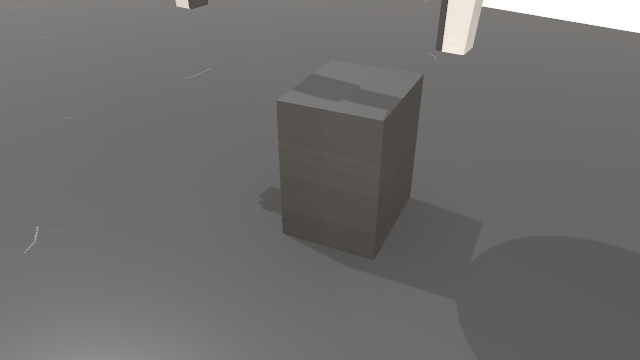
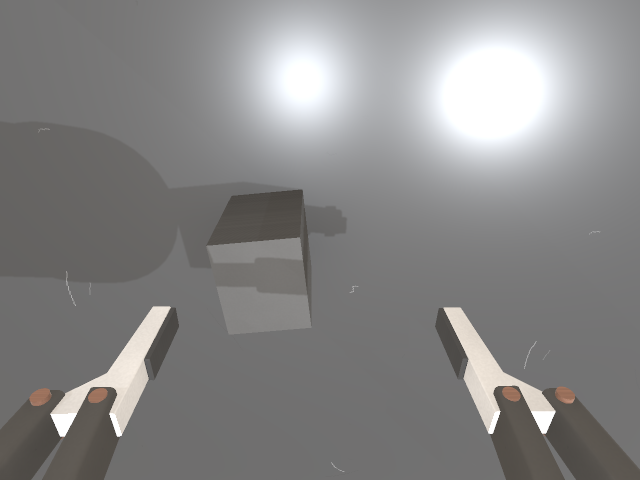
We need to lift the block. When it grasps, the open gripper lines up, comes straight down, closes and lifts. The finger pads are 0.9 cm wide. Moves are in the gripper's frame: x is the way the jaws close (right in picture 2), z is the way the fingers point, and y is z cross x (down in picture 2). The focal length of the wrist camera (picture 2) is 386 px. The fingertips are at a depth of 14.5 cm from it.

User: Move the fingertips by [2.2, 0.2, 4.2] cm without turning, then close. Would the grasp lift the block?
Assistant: No.

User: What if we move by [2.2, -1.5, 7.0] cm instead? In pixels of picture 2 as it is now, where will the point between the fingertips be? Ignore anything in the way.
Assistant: [351, 209]

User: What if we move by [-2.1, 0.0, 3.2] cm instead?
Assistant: [261, 271]

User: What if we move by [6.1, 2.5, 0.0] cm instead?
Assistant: [457, 366]

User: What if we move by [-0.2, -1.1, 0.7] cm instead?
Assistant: [302, 282]
